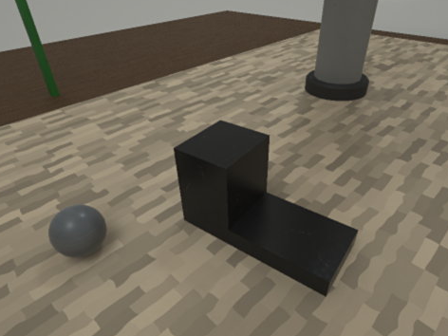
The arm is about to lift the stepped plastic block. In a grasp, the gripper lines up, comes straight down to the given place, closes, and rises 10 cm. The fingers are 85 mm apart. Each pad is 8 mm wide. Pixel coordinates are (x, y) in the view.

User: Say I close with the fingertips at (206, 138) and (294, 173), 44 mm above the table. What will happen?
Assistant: It's held firmly, and lifts cleanly.
